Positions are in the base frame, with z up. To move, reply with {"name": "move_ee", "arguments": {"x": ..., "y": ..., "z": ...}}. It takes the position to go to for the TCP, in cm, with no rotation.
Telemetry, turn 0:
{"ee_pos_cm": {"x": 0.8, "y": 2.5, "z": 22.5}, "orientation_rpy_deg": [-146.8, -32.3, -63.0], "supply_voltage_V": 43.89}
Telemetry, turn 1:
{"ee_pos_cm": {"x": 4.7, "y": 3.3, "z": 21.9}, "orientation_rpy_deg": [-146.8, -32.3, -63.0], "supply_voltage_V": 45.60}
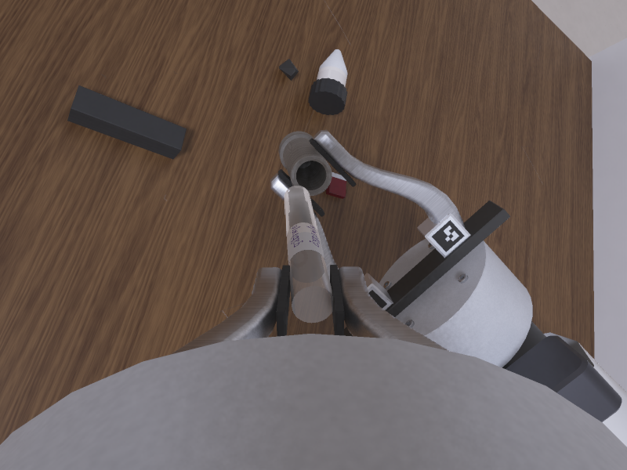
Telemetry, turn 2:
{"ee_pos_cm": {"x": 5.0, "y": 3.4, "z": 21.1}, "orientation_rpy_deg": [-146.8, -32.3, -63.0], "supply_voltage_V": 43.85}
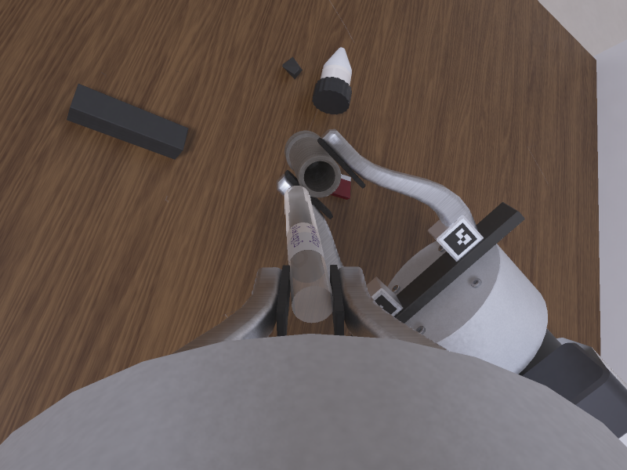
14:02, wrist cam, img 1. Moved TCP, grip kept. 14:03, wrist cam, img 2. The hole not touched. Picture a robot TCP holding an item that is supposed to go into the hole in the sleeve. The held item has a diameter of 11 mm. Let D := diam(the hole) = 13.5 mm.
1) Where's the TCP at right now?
{"x": 5.0, "y": 3.4, "z": 21.1}
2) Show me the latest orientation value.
[-146.8, -32.3, -63.0]
